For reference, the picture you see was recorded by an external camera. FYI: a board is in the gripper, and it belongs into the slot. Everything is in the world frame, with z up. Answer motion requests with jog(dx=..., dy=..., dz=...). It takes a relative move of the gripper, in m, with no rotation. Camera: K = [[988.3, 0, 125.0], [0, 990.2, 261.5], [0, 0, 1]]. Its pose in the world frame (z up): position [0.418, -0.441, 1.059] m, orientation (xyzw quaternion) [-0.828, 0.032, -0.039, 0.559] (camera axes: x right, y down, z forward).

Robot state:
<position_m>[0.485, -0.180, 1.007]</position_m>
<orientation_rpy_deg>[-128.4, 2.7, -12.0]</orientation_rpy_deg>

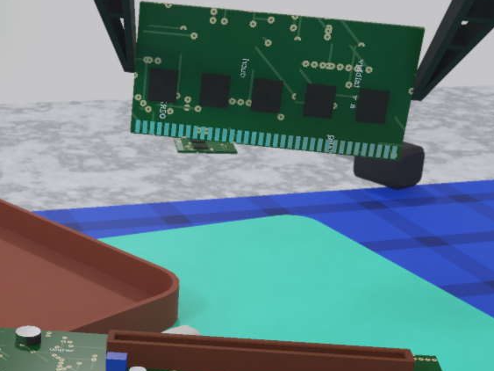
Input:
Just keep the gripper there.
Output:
jog(dx=0.000, dy=0.000, dz=0.000)
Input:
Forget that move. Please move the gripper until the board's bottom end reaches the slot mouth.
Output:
jog(dx=-0.005, dy=-0.031, dz=-0.045)
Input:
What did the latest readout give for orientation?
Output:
[-128.4, 2.7, -12.0]
